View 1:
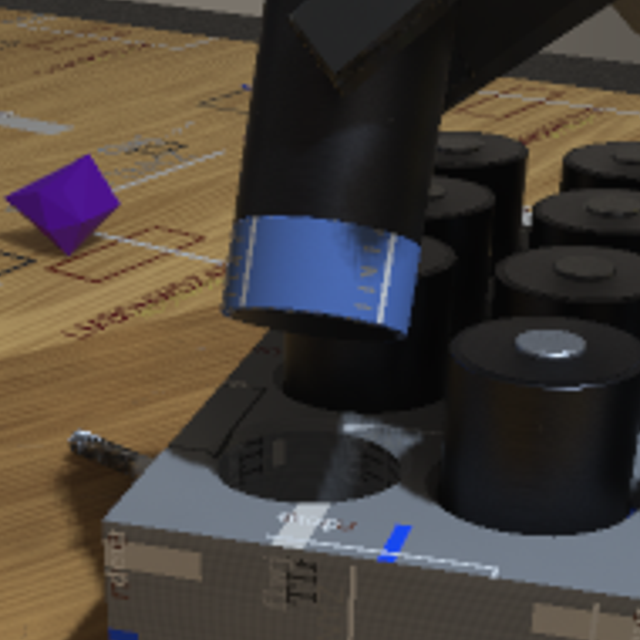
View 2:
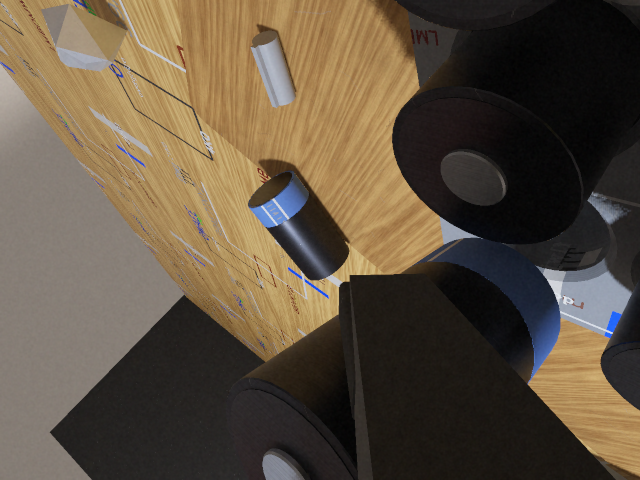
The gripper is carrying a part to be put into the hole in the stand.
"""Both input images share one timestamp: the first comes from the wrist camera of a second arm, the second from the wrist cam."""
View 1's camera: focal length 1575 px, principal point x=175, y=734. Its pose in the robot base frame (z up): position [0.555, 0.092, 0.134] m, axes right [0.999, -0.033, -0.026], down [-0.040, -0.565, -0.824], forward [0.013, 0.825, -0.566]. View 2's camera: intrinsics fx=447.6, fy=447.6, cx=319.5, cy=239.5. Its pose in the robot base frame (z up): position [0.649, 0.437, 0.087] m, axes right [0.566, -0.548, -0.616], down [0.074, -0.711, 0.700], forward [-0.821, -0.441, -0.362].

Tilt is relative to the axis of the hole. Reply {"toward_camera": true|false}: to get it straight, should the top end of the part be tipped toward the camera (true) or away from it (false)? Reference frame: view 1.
{"toward_camera": true}

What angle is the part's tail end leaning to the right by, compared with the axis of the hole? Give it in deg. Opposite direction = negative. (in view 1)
7

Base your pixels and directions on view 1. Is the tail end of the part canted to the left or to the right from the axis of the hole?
Right

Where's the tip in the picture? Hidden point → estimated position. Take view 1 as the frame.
x=313, y=326

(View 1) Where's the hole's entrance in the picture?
x=309, y=458

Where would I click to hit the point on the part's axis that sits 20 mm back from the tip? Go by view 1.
x=330, y=209

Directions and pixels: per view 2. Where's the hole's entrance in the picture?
x=531, y=230

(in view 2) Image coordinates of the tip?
x=484, y=304

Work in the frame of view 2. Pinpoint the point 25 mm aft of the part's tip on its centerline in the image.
x=427, y=357

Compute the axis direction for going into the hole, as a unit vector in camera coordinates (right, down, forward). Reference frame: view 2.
[0.62, -0.70, 0.36]

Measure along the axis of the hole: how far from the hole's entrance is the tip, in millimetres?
25 mm

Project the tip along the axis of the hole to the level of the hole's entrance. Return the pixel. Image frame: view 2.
x=531, y=229

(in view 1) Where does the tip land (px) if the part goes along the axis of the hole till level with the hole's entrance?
x=309, y=457

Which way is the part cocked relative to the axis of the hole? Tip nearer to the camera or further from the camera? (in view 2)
Further
